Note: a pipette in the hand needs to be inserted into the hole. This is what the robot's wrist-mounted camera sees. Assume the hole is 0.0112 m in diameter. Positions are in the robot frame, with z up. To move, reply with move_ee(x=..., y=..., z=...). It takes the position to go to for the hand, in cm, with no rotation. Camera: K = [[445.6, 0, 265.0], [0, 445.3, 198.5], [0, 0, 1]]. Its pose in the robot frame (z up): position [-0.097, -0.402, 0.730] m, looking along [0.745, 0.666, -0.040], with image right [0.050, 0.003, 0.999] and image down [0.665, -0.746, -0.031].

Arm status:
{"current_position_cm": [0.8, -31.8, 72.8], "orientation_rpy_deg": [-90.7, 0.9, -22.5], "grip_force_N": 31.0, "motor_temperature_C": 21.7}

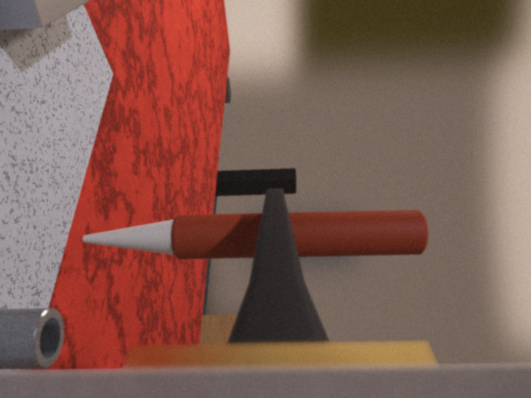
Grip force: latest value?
31.0 N
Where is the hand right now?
[0.8, -31.8, 72.8]
